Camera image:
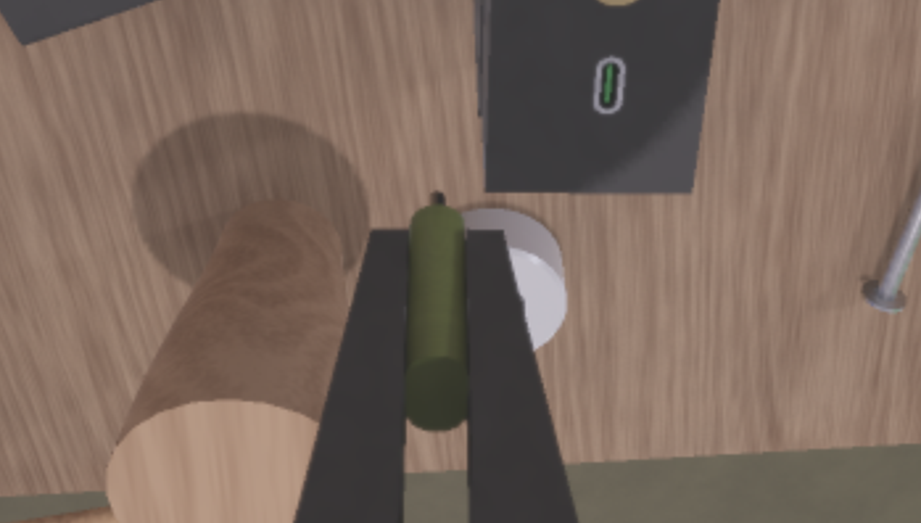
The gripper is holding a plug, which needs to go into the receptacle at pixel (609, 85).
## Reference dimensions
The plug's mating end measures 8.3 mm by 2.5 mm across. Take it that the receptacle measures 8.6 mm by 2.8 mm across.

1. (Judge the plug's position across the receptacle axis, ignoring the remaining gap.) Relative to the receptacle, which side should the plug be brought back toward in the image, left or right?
Right
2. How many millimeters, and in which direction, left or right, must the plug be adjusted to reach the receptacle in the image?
28.3 mm, right
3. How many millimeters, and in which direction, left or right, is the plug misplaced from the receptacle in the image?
28.3 mm, left
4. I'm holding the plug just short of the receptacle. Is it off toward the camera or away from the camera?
It's off away from the camera.
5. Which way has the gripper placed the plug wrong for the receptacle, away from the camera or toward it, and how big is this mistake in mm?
Away from the camera, 12.9 mm.
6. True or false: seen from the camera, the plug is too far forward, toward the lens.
False
